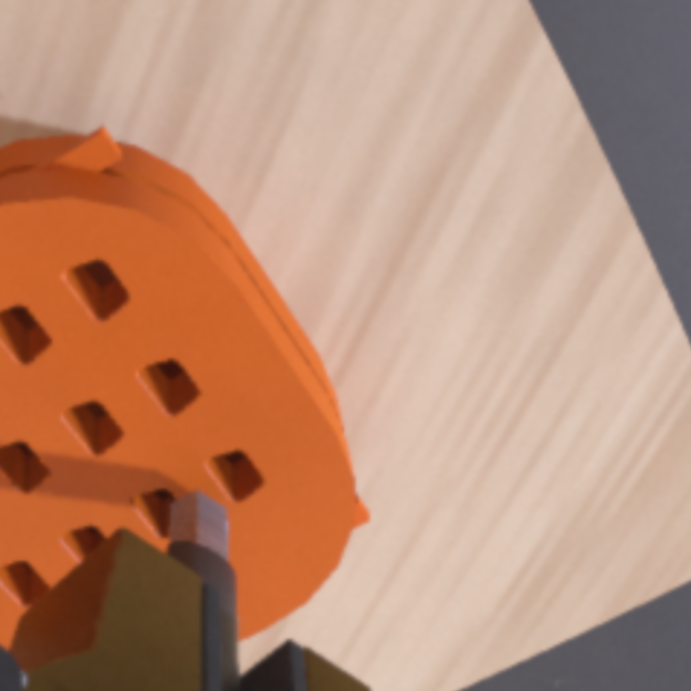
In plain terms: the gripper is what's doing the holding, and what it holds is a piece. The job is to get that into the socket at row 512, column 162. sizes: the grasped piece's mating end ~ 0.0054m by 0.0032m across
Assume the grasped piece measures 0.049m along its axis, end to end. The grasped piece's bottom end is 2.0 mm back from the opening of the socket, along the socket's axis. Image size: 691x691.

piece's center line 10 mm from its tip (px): [201, 578]
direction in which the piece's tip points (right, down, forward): [0.00, -0.59, 0.81]
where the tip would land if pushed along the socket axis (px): [200, 496]
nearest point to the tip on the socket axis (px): [162, 525]

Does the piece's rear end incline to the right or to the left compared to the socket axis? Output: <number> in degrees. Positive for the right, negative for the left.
-2.3

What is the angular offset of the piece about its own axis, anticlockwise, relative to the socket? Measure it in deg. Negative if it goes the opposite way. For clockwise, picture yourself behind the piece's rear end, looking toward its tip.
18.6

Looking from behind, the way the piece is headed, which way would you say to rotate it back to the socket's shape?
Clockwise.

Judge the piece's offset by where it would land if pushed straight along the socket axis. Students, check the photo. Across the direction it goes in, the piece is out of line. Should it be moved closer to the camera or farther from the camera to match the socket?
Farther

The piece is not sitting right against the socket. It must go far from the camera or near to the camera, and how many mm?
Far from the camera, by 1.8 mm.
